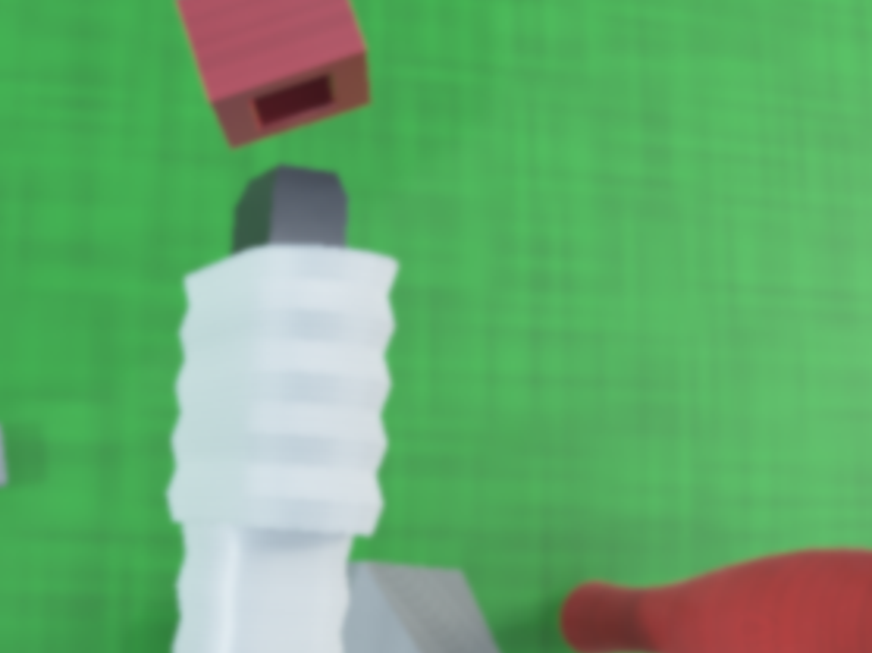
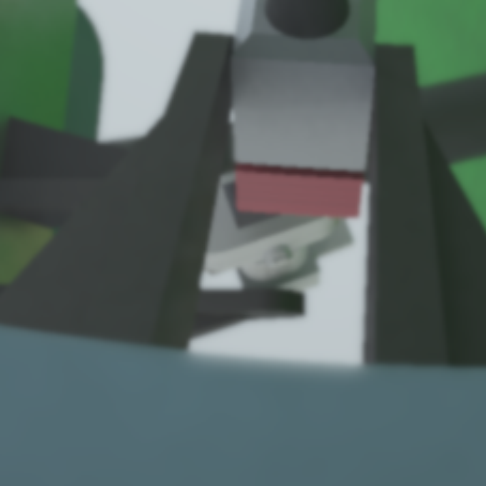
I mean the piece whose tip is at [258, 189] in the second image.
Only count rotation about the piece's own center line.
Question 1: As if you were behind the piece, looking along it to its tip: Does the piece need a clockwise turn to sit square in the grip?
no
